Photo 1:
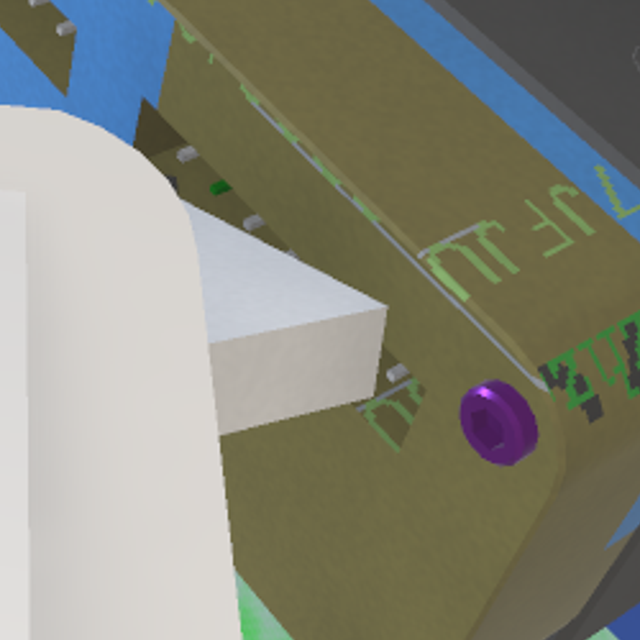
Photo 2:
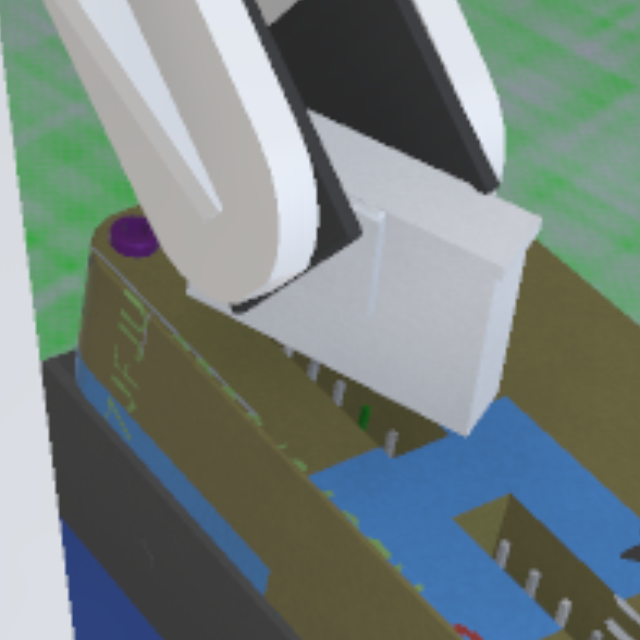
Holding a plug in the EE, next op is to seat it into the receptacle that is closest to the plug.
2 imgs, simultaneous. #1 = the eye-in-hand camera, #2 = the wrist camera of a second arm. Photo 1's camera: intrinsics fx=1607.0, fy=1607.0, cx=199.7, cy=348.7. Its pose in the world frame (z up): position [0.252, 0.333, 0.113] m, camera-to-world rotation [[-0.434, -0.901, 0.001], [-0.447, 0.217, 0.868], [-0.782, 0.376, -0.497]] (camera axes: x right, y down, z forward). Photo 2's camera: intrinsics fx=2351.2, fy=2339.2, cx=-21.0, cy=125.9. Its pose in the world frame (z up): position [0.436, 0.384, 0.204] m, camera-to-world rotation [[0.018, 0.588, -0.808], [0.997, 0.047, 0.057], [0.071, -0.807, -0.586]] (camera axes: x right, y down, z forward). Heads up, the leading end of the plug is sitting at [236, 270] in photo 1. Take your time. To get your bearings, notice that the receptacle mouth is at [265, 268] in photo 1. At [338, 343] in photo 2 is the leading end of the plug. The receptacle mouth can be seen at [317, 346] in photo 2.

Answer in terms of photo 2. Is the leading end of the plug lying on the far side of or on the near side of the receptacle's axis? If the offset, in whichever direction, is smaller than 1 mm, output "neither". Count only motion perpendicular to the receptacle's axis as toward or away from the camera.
neither
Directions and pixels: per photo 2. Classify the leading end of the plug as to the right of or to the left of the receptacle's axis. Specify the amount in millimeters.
Right, 2.0 mm
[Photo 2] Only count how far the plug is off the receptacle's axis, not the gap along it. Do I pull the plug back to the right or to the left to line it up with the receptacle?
left
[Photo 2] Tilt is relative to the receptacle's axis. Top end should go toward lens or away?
away
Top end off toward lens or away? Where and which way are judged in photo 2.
toward
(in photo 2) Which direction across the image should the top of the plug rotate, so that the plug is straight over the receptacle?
Right
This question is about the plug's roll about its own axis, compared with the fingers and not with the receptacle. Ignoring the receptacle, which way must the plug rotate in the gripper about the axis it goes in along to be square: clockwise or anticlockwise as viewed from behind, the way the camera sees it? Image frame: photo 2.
clockwise
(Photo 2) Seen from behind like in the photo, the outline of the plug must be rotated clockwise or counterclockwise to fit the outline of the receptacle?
clockwise
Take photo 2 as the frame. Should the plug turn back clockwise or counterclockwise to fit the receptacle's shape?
clockwise
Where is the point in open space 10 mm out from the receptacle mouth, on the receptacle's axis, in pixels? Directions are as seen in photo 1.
[158, 317]
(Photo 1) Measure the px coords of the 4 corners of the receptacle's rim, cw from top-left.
[142, 95], [426, 389], [397, 454], [129, 165]
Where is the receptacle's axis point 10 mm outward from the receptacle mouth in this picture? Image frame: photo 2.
[333, 271]
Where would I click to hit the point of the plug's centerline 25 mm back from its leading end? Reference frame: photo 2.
[357, 182]
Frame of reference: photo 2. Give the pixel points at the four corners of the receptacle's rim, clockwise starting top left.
[195, 264], [251, 245], [450, 435], [391, 459]
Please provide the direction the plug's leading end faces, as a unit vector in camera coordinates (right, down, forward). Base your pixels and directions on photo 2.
[0.04, 0.68, 0.73]
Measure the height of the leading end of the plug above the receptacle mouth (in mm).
1.2 mm
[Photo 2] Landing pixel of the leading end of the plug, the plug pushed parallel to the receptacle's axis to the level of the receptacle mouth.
[337, 352]
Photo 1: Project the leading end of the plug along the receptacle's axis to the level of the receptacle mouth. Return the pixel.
[248, 265]
